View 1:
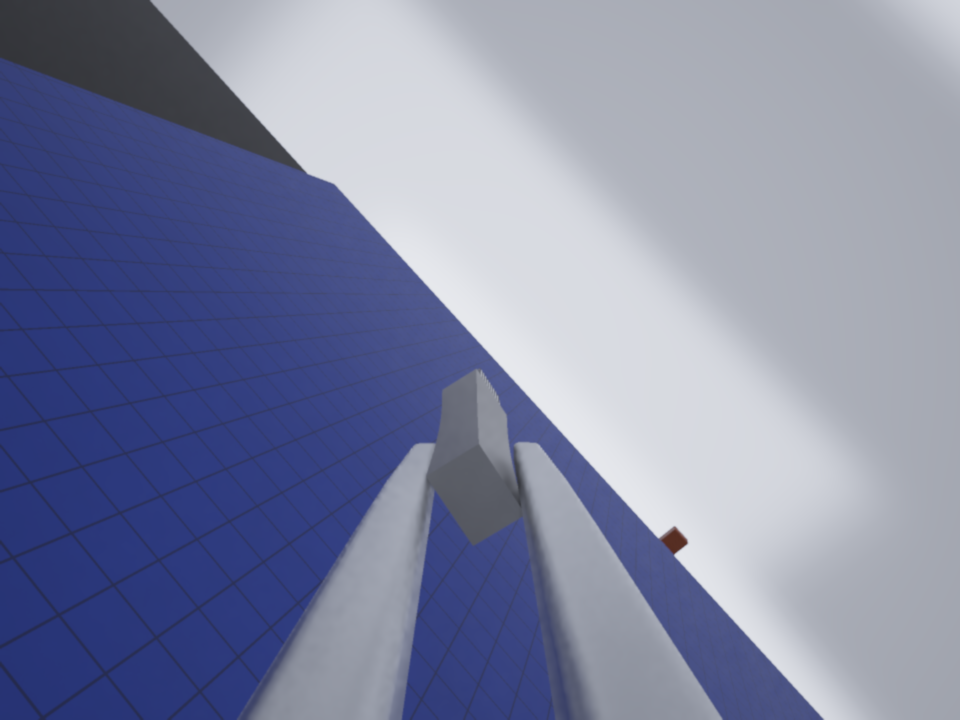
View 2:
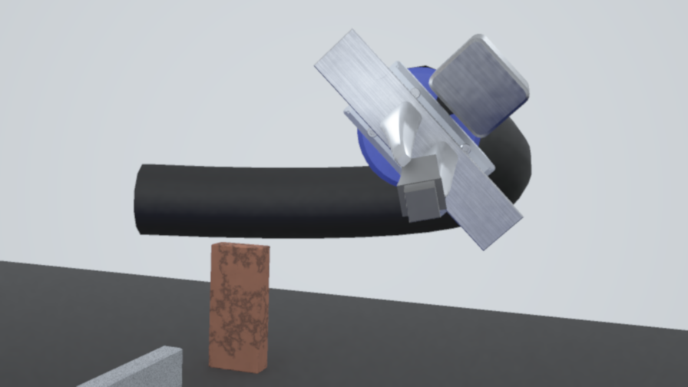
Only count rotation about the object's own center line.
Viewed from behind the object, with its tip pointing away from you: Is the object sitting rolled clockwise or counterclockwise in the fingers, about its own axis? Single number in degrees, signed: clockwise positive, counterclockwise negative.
-32
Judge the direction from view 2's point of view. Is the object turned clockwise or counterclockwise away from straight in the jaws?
clockwise
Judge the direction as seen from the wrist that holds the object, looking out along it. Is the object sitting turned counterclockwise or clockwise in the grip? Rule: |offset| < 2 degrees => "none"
counterclockwise
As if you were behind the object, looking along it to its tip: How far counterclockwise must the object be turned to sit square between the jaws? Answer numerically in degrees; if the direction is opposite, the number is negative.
-32
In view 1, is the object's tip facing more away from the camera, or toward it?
away
